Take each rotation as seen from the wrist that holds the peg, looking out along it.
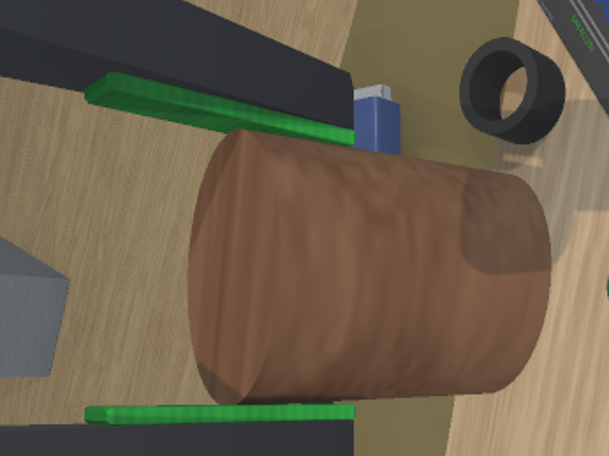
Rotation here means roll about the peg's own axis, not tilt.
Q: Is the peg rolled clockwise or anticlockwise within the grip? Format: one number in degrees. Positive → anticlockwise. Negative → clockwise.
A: -17

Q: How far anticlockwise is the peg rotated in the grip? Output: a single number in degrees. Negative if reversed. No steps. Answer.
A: -17
